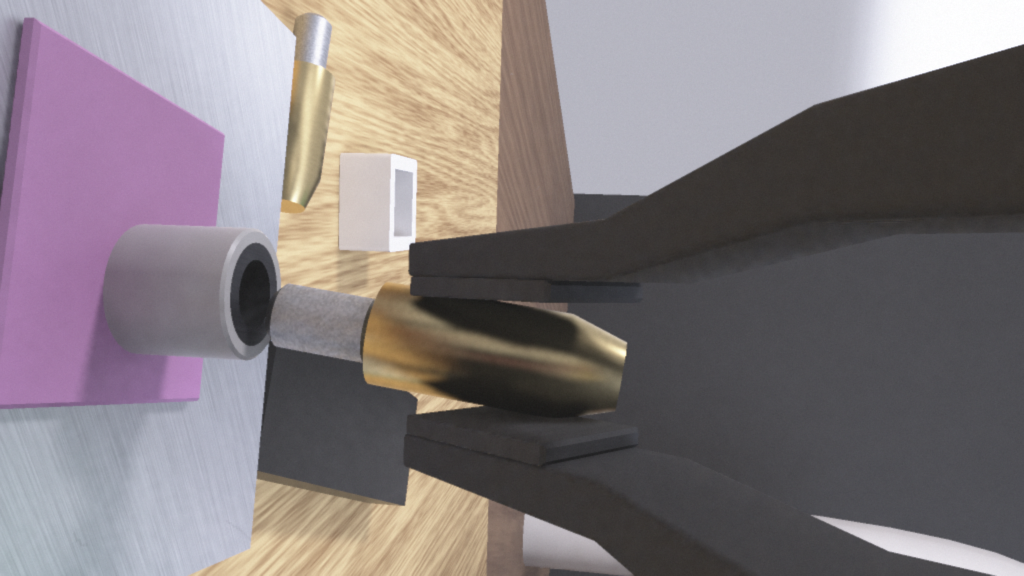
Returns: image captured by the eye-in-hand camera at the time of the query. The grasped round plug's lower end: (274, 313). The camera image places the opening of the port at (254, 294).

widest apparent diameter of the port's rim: 69 px
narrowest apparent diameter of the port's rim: 31 px
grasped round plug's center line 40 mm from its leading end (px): (584, 370)
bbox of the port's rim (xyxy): [238, 259, 269, 328]
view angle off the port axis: 65 degrees
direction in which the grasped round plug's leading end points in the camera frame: [-0.98, -0.17, 0.11]
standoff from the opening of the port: 1.4 mm
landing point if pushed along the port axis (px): (264, 312)

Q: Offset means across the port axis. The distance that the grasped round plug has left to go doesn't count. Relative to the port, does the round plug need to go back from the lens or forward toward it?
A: Forward toward the lens, 3.0 mm.

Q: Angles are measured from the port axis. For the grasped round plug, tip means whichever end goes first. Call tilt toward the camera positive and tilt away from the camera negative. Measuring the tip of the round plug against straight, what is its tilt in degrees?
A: +2°

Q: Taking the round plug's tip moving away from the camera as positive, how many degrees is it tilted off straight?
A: -2°
